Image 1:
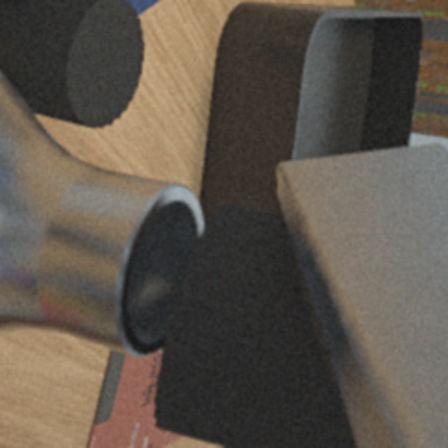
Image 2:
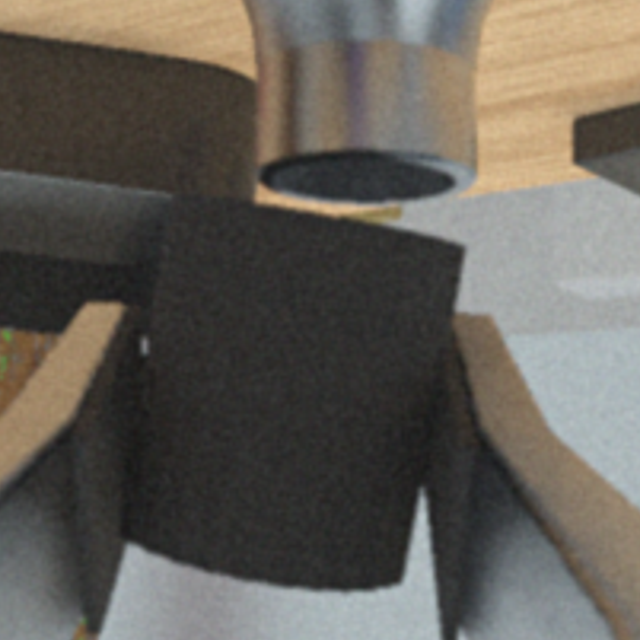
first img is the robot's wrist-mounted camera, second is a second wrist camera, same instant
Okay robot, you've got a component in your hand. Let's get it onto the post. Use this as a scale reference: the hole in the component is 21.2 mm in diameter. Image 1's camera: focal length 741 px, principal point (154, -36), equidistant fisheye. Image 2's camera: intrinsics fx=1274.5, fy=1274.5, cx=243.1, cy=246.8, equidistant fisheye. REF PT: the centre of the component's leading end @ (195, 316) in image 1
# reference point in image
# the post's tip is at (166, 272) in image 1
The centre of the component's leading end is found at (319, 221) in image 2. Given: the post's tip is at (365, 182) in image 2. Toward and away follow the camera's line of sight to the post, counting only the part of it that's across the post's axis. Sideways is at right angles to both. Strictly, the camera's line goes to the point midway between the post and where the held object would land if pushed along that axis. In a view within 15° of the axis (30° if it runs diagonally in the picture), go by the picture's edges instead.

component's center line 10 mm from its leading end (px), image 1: (285, 338)
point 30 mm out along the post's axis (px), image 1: (443, 322)
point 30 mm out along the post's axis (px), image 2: (358, 521)
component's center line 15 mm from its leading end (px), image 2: (289, 389)
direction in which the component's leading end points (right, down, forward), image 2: [0.18, -0.98, 0.03]
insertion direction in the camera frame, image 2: [0.03, -0.98, 0.19]
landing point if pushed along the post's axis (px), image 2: (320, 177)
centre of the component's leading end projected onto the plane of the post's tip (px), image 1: (162, 308)

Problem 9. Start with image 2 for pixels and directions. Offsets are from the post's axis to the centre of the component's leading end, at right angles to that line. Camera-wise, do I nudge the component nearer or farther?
farther

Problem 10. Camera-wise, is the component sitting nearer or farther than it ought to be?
nearer

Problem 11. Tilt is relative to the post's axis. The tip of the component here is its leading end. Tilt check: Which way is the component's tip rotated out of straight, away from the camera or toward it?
The tip is rotated 9° toward the camera.

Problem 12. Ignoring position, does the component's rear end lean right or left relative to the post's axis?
left

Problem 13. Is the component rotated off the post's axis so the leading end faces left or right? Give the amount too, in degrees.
9° right

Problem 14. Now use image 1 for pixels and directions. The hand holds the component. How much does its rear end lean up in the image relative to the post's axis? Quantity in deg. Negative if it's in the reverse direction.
-1
